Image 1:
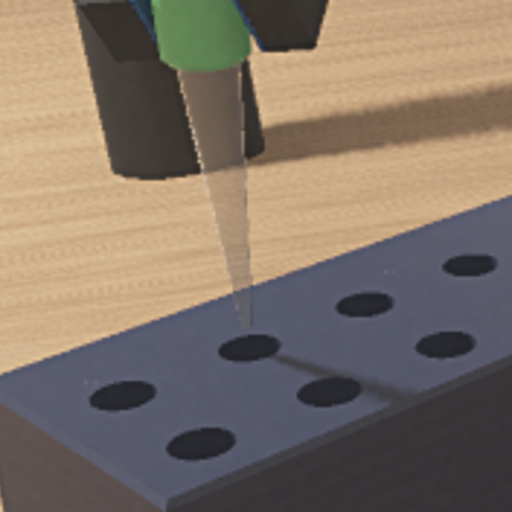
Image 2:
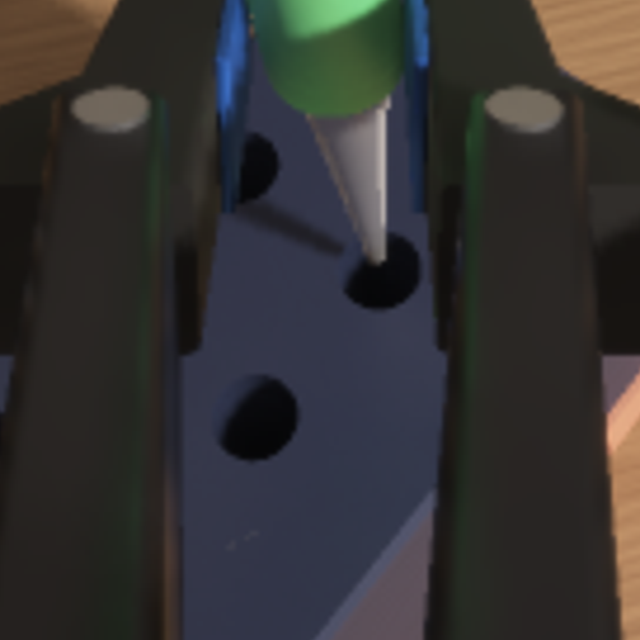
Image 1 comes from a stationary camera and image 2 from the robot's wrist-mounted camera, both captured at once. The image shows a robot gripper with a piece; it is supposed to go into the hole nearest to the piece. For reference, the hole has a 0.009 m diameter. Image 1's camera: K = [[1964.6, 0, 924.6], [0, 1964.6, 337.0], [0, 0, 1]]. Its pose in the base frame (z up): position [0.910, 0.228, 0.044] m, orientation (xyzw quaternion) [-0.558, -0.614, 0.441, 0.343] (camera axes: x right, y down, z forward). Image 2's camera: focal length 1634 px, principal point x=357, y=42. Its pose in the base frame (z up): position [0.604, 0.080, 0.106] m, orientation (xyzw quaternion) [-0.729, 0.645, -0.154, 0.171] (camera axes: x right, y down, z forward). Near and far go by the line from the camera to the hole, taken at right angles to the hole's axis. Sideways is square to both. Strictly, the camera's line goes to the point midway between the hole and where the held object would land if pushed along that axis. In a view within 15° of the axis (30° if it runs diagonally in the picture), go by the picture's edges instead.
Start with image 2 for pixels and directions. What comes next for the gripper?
It's lined up and straight, so slide it straight in.
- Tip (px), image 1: x=247, y=326
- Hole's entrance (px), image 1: x=249, y=348
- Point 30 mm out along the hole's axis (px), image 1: x=221, y=158
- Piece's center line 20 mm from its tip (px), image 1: x=228, y=200
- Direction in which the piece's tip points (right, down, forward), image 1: [-0.02, 0.90, 0.44]
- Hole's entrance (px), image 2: x=379, y=270
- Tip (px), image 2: x=375, y=256
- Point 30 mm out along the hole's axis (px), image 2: x=353, y=137
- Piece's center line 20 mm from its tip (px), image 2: x=359, y=170
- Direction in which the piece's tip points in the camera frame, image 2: [0.09, 0.51, 0.86]
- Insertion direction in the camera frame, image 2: [0.09, 0.51, 0.85]
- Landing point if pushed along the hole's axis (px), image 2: x=378, y=269
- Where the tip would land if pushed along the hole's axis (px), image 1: x=250, y=348
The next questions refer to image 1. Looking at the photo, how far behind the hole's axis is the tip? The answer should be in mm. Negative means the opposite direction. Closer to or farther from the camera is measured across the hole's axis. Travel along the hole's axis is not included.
-0.1
